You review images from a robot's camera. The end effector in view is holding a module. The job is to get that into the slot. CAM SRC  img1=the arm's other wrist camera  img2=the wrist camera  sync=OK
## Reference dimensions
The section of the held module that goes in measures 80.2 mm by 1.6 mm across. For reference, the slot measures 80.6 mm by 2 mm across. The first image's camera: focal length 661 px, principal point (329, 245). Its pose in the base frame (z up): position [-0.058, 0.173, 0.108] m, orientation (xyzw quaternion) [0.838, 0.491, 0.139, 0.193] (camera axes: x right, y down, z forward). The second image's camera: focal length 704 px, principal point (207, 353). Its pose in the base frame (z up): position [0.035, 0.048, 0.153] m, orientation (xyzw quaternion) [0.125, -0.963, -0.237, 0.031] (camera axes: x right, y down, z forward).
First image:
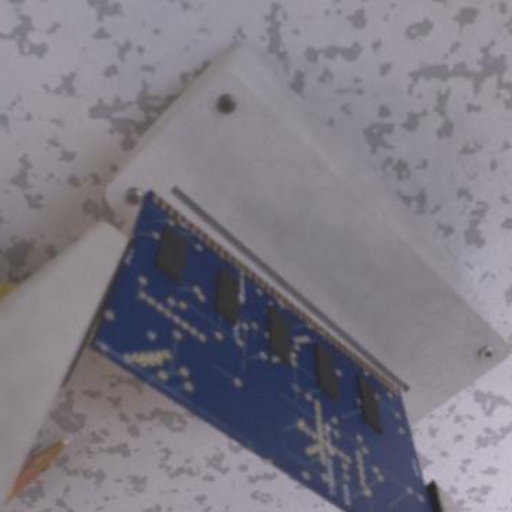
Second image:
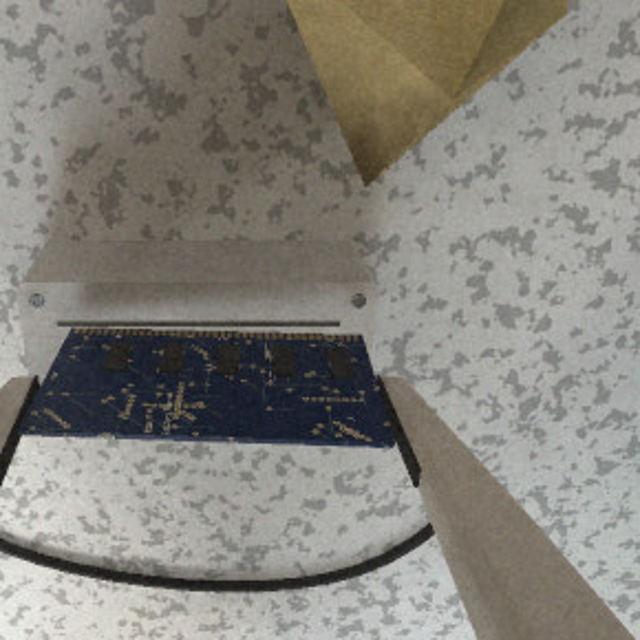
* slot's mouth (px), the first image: (300, 298)
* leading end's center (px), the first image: (286, 301)
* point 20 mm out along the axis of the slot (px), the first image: (301, 348)
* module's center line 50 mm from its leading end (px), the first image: (295, 472)
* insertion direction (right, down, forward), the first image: [-0.04, -0.46, 0.89]
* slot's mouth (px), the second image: (198, 323)
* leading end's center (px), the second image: (215, 333)
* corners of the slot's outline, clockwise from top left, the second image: (61, 320), (335, 320), (335, 327), (62, 327)
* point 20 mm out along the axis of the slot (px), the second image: (197, 356)
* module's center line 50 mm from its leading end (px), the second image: (204, 437)
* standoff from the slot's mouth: 6.4 mm
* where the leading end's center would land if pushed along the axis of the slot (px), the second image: (215, 323)
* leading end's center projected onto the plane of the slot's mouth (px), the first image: (286, 287)

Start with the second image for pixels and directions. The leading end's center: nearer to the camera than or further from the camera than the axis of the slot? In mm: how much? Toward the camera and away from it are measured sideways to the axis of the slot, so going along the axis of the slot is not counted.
nearer, 0.2 mm

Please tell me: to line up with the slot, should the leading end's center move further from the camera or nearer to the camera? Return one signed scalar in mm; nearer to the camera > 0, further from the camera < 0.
-0.2

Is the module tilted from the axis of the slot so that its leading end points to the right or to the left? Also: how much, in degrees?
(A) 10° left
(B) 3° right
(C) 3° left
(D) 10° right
B

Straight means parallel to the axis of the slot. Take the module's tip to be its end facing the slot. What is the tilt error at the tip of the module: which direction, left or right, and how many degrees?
Right, 3°

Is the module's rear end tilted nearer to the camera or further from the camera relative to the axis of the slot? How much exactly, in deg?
0°

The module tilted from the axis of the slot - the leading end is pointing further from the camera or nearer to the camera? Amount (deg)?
0°

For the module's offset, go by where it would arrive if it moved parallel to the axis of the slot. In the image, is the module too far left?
No

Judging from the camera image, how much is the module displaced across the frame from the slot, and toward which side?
4.7 mm toward the right

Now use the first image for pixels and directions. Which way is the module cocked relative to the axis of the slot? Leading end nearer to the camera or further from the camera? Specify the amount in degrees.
nearer, 2°

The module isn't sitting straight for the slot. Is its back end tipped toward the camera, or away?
Away

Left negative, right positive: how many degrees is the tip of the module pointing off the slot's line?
-3°
